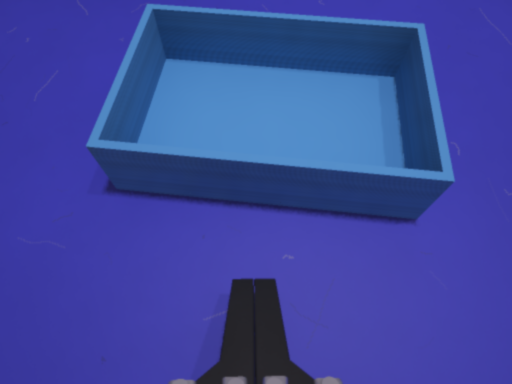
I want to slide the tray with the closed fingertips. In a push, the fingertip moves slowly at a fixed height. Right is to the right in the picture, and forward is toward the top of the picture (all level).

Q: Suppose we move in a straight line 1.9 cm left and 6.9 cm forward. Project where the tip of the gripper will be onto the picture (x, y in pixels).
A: (216, 153)

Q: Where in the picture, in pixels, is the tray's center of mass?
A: (273, 112)

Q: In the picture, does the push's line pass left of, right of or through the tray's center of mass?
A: Left of it

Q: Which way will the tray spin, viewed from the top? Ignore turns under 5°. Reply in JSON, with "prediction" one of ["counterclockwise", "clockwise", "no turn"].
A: {"prediction": "clockwise"}

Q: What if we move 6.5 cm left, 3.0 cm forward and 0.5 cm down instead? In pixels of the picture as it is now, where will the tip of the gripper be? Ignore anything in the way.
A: (114, 228)
